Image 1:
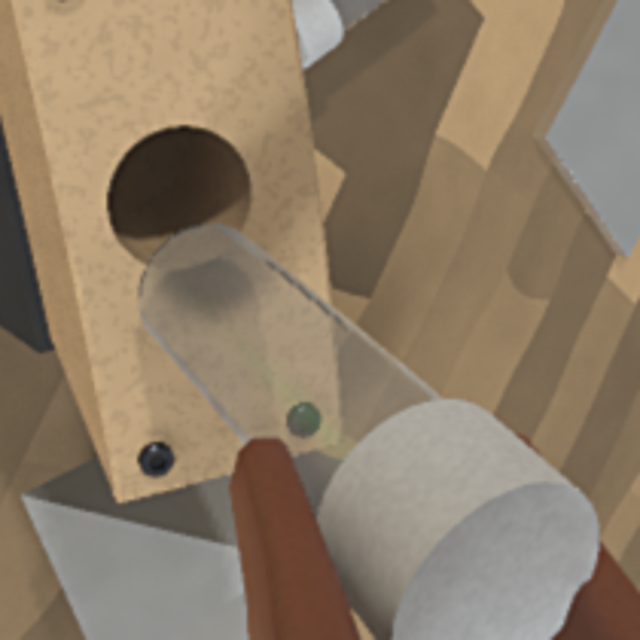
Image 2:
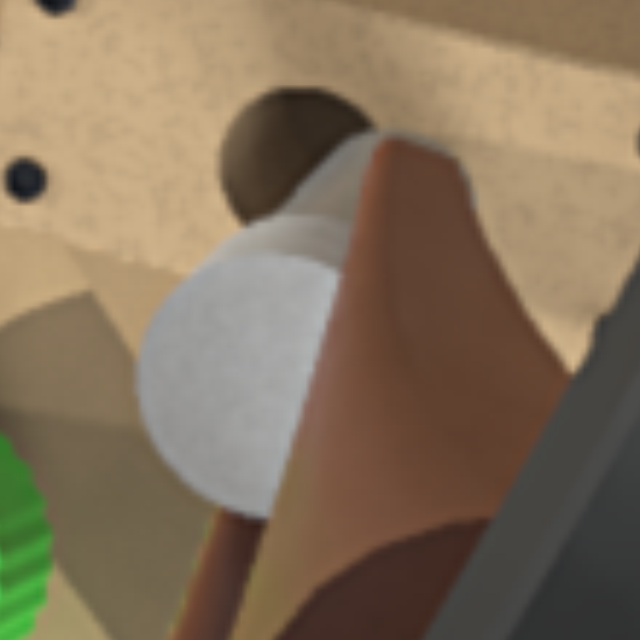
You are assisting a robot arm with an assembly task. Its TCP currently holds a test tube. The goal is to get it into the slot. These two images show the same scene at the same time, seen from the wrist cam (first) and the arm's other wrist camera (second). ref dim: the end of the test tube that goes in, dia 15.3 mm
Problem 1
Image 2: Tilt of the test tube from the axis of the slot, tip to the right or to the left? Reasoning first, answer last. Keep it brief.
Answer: Tip at (395, 209)
50 mm back along its center line: (295, 355)
If it were straight, that would be at (246, 418)
The difference has a component of 48.8 px to the right
At about 14.11 px/mm, that's 48.8 / 14.11 = 3.5 mm
Its rear end leans asin(3.5 / 50) = 4° that way, so its tip points to the left
=> Left

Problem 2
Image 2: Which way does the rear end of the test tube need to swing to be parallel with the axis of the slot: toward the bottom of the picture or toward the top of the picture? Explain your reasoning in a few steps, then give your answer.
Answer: Tip at (395, 209)
50 mm back along its center line: (295, 355)
If it were straight, that would be at (246, 418)
The difference has a component of 65.2 px toward the top of the picture
At about 13.21 px/mm, that's 65.2 / 13.21 = 4.9 mm
Its rear end leans asin(4.9 / 50) = 6° that way, so its tip points toward the bottom of the picture
=> Down

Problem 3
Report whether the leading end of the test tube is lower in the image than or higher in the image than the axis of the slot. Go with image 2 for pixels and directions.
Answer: Lower

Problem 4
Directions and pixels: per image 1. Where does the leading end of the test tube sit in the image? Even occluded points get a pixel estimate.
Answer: (198, 286)

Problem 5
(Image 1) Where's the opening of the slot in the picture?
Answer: (180, 199)

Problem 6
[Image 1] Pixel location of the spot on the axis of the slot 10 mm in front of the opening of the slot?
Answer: (206, 226)

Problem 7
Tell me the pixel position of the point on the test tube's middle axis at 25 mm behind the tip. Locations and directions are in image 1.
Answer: (301, 386)

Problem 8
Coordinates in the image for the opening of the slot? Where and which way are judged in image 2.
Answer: (305, 172)

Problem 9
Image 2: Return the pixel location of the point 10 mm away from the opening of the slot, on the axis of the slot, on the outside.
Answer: (277, 204)

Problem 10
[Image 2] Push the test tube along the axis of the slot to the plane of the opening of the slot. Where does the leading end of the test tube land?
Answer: (401, 199)

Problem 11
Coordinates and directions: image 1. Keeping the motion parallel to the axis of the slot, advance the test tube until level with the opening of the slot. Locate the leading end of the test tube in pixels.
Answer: (191, 276)

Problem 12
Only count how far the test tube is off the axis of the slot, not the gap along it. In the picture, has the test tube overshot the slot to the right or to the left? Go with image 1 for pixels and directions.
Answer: It has overshot to the right.

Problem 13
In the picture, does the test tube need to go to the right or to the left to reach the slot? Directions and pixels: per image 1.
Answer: It needs to go to the left.
